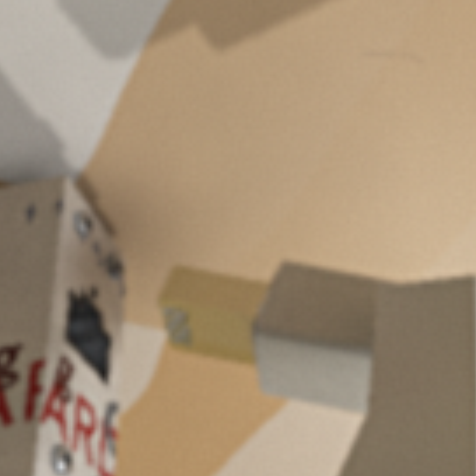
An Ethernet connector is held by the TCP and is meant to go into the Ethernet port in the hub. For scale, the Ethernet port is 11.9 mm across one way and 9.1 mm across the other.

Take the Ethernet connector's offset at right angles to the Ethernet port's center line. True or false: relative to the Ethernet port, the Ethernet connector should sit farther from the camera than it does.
True
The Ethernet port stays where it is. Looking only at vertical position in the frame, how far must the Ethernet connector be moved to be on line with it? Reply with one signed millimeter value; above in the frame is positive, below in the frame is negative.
-2 mm
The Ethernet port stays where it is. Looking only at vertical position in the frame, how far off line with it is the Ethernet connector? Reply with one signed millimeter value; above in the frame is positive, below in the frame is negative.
+2 mm
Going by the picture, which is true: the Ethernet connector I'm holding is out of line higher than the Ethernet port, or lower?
higher
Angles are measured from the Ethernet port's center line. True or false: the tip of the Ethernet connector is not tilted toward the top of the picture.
False
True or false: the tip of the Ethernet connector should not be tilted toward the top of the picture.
True
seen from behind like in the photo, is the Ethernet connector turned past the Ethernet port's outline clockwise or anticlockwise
clockwise
